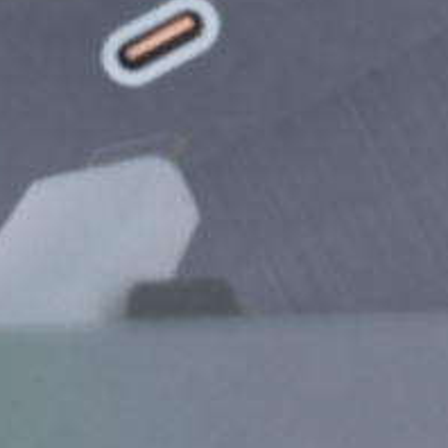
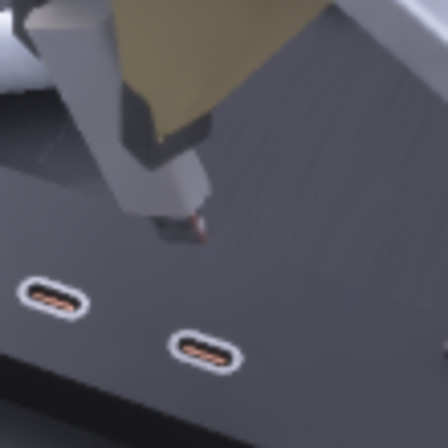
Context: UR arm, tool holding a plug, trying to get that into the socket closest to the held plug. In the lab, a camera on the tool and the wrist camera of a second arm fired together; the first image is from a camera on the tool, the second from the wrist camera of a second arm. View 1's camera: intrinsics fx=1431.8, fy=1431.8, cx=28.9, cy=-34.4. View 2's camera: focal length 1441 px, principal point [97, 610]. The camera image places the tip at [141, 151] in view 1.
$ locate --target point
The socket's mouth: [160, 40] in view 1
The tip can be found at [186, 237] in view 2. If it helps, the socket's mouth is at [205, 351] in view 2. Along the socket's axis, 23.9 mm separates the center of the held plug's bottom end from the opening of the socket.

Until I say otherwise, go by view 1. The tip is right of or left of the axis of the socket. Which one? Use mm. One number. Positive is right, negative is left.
-4.4
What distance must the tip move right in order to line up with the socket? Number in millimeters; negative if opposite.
4.4
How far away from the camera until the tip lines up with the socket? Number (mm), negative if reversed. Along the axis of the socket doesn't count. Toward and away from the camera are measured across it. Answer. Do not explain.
-0.6
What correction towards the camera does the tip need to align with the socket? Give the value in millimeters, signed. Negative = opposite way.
0.6
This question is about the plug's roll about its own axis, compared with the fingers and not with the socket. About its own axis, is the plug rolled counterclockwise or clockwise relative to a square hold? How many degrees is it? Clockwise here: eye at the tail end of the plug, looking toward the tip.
26.2 degrees counterclockwise
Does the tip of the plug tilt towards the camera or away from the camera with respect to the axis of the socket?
Towards
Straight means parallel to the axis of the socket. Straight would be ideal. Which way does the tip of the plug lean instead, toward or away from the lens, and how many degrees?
Toward the lens, 5.9°
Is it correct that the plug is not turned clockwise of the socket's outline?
No
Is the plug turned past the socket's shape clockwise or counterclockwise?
clockwise
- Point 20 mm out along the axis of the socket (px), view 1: [187, 111]
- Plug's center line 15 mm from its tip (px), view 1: [76, 267]
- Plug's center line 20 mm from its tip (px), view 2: [128, 123]
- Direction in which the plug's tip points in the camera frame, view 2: [0.41, 0.54, 0.74]
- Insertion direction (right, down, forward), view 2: [0.01, 0.42, 0.91]
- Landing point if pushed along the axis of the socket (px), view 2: [179, 340]
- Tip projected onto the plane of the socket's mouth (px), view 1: [117, 60]
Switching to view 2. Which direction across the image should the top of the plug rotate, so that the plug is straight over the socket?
Right
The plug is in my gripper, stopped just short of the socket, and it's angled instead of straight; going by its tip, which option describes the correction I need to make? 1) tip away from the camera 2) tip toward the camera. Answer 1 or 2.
1
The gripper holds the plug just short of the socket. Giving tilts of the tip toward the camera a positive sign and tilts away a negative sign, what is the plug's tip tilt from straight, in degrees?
+8.4°
